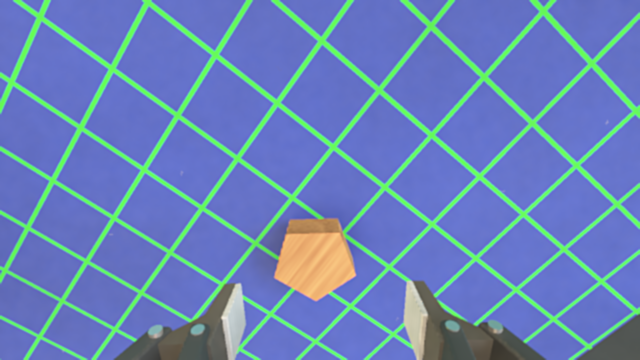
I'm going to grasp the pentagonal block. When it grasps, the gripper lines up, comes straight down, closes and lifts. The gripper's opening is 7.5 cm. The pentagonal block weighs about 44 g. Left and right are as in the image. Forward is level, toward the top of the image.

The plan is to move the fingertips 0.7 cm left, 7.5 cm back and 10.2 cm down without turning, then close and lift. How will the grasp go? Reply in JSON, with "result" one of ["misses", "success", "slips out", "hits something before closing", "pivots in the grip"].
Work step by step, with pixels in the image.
Open fingertips: (271, 292) and (357, 290)
Their height above the table: 1.2 cm
Way in: clear.
The fingers overlap it by 1.4 cm from their tips.
They meet a corner or a slope.
That's too steep for friction to hold.
Answer: {"result": "slips out"}
